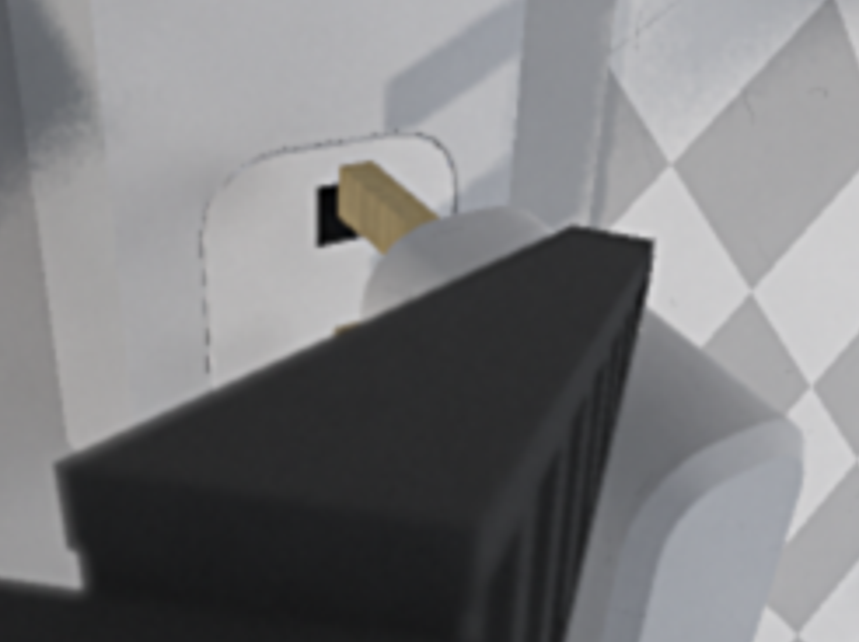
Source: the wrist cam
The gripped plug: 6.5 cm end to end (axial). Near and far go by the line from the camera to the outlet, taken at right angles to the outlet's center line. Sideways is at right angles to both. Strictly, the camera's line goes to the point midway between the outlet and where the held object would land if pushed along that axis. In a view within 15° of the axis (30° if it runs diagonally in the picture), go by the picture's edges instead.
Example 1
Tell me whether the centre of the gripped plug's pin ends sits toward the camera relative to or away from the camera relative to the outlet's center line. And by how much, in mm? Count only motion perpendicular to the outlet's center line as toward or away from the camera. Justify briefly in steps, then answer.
Tip at (349, 266), outlet at (338, 291)
Gap along the axis ≈ 6.1 mm
Pushed straight in, it lands at (322, 244)
Its miss has a component of 45.1 px toward the camera
Scale that way ≈ 6.48 px/mm
Offset = 45.1 / 6.48 = 7.0 mm
Final answer: toward, 7.0 mm
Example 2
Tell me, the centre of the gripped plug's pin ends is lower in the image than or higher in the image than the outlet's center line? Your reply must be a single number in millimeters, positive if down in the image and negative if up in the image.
-3.1
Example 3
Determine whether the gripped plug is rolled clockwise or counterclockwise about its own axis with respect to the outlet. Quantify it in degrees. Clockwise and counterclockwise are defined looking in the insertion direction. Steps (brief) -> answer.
Across its tip, its midline runs from (333, 270) to (364, 263)
Matched to the outlet, that would run from (333, 270) to (364, 263)
So it's rolled about 0°
Final answer: 0 degrees
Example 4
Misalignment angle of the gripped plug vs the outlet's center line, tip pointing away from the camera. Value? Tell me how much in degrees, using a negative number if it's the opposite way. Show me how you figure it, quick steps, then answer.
If it were straight, the gripped plug would be seen about 42° from end-on
It's seen about 44° from end-on
Its tail end leans 44 - 42 = 2° away from the camera, so its tip points toward the camera
Final answer: -2
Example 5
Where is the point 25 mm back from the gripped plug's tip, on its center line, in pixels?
(471, 379)
